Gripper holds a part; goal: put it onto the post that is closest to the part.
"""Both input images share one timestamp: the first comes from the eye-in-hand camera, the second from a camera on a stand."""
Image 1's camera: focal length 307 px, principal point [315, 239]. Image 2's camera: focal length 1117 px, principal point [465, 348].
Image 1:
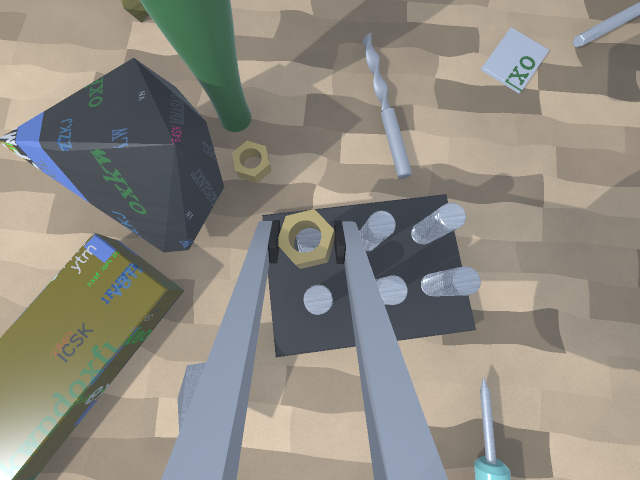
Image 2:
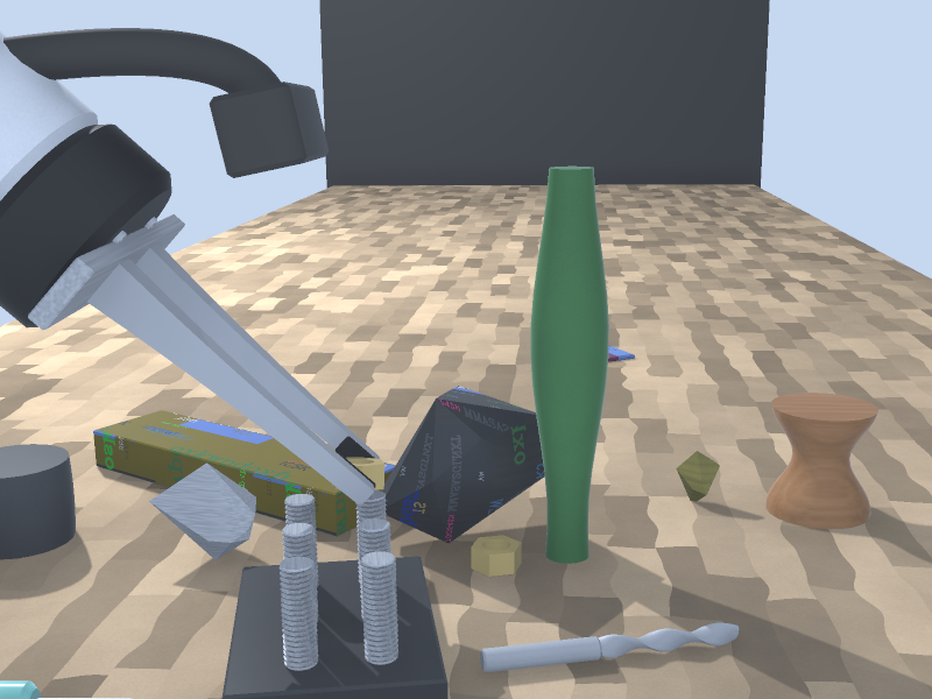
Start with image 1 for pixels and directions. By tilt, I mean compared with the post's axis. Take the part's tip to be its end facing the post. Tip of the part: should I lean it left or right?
Left.

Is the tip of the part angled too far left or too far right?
Too far right

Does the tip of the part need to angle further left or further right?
Further left

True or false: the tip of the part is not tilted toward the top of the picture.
True

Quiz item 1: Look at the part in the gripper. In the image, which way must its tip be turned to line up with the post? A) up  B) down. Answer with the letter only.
A

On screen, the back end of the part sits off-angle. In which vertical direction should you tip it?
Down

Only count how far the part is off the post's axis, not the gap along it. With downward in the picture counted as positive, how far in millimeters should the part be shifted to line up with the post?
-4 mm
